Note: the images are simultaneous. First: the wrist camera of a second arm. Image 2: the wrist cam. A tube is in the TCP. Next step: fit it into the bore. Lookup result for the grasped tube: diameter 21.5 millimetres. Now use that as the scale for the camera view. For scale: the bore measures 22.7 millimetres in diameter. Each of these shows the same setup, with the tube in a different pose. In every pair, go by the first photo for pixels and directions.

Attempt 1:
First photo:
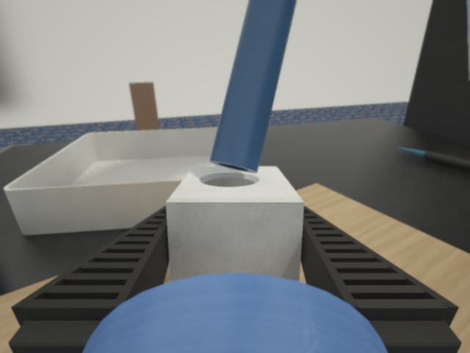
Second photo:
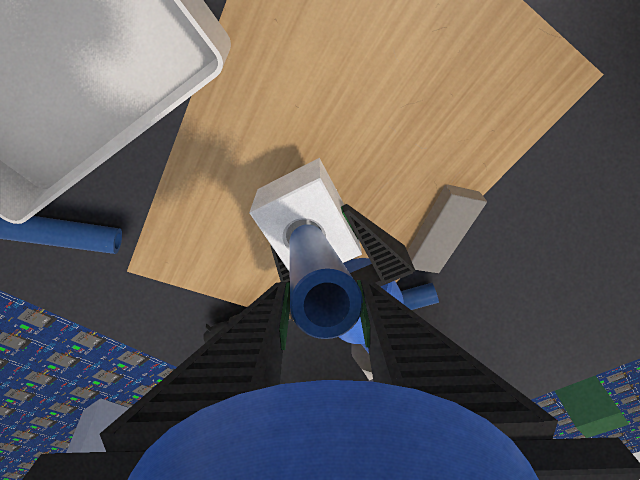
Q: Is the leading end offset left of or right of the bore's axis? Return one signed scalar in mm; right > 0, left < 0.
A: 2
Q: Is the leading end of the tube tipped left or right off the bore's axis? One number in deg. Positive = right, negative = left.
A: -13
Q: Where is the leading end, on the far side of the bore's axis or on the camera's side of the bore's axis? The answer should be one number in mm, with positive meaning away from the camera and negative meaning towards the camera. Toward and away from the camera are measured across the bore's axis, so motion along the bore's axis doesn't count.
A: -1

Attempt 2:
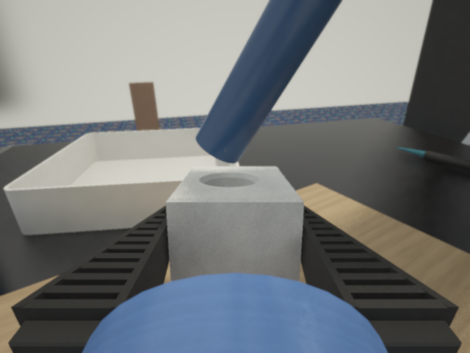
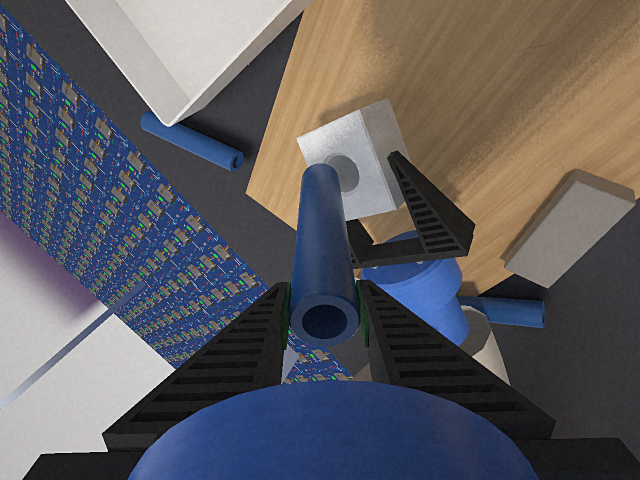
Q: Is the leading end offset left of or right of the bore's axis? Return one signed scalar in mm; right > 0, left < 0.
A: -5
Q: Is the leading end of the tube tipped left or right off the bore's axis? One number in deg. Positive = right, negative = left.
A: -29
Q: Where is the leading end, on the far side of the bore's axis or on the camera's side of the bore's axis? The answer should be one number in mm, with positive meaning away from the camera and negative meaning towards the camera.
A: 2

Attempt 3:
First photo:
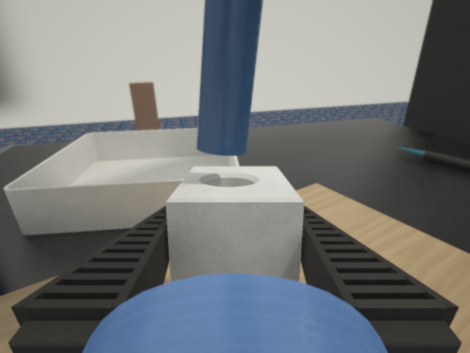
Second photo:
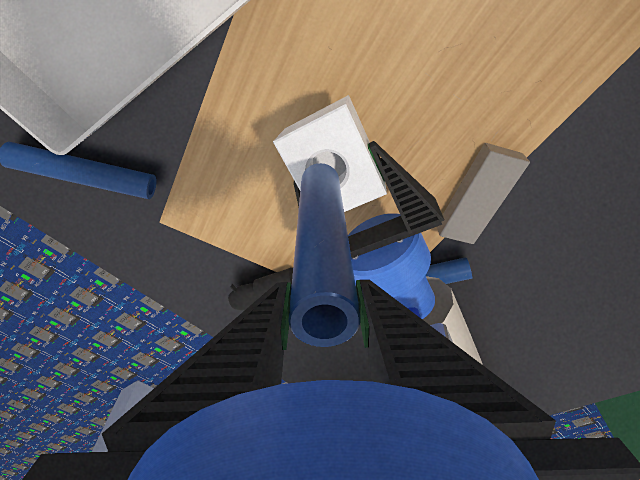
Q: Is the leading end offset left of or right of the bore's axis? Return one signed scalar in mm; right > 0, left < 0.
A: -3
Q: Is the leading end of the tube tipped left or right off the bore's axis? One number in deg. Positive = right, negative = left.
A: -5
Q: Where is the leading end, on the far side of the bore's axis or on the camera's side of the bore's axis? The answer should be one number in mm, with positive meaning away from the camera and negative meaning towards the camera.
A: 0

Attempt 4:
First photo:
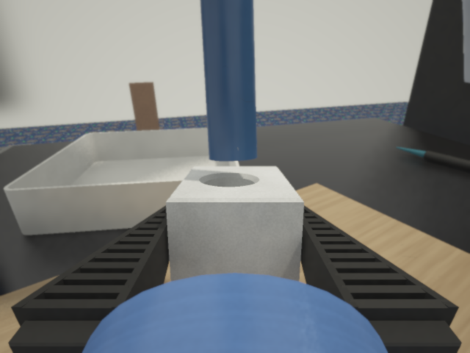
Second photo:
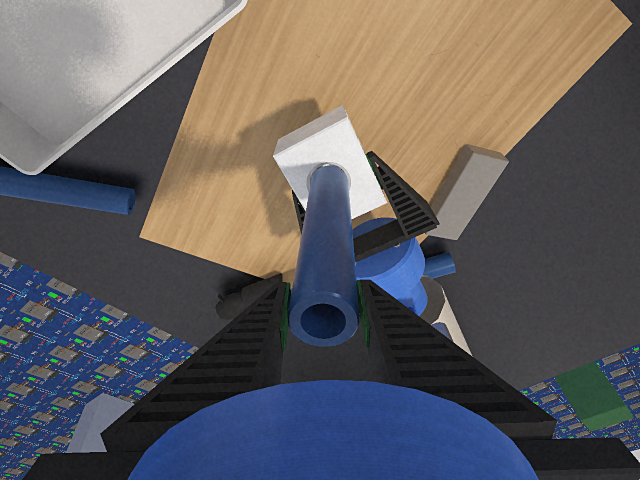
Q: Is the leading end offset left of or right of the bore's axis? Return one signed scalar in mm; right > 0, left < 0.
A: 2
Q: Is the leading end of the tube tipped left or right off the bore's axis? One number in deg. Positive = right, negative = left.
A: 2
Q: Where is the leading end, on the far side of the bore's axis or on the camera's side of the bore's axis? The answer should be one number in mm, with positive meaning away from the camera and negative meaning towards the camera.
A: 3
